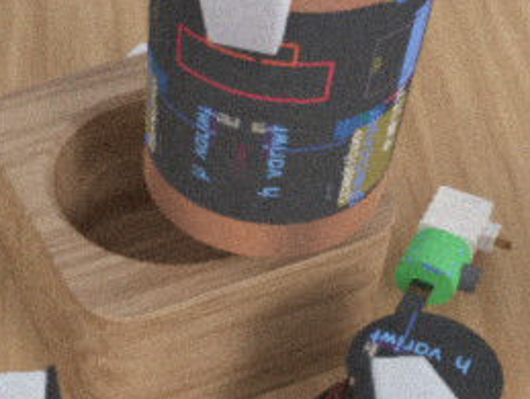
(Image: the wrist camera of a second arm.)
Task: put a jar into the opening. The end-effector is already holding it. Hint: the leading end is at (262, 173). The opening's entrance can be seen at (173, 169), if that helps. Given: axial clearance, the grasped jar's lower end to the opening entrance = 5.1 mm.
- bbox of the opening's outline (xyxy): [51, 91, 295, 258]
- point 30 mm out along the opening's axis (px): (177, 67)
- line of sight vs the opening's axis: 48°
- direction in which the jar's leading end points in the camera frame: [0.01, 0.57, 0.82]
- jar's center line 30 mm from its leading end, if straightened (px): (275, 66)
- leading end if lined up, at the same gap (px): (174, 153)
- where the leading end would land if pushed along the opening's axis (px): (260, 189)

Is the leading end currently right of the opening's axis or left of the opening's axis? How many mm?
right, 21.0 mm

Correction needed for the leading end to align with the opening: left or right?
left

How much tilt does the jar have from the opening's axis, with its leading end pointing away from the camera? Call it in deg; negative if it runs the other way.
3

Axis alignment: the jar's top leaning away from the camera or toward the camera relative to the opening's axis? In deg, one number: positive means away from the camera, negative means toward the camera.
-3

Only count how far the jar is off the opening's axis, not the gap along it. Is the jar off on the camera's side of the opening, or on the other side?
the camera's side

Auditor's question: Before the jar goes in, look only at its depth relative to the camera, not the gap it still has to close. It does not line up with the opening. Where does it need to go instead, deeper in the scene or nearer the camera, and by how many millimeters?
Deeper in the scene, 4.9 mm
